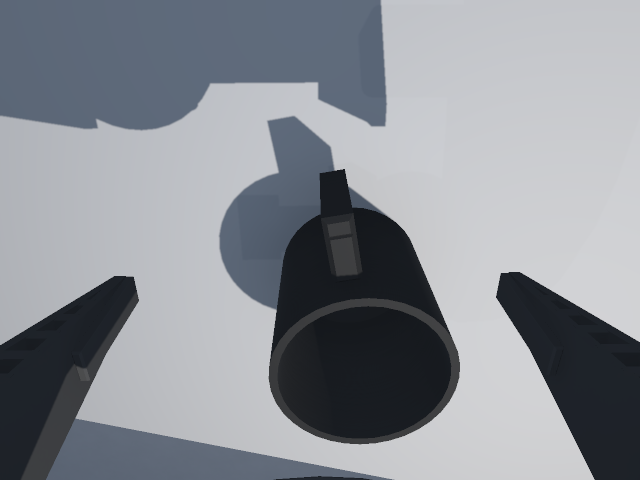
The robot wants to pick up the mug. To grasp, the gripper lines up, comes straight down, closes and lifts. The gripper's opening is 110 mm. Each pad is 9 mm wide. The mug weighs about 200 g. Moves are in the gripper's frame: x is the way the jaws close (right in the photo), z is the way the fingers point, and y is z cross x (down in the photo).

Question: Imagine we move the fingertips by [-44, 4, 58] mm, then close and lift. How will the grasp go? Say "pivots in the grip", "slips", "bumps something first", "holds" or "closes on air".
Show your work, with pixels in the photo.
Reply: Open fingertips: [82, 221] and [342, 219]
Their height above the table: 48 mm
Way in: a finger hits the mug at [351, 238].
Answer: bumps something first

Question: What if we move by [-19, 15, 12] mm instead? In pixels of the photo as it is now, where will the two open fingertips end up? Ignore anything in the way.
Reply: [101, 306] and [422, 302]

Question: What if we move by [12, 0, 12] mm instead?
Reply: [185, 268] and [520, 265]

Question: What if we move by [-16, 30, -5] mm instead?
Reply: [99, 376] and [438, 372]
